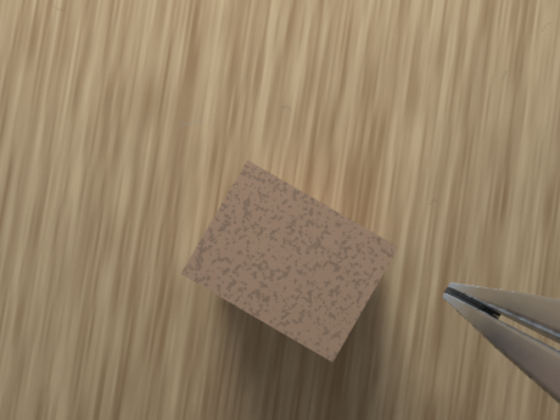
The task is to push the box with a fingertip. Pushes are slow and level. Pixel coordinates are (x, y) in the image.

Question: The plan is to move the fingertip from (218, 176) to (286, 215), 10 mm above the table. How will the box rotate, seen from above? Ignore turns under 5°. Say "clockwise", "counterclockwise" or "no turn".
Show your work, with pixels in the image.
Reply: In the image, it goes mostly right.
The center of mass is at (292, 254). Projected to the push's height, it's at (294, 250).
The push's line passes above the center of mass.
Pushing right, above the center of mass, turns it clockwise.
Answer: clockwise
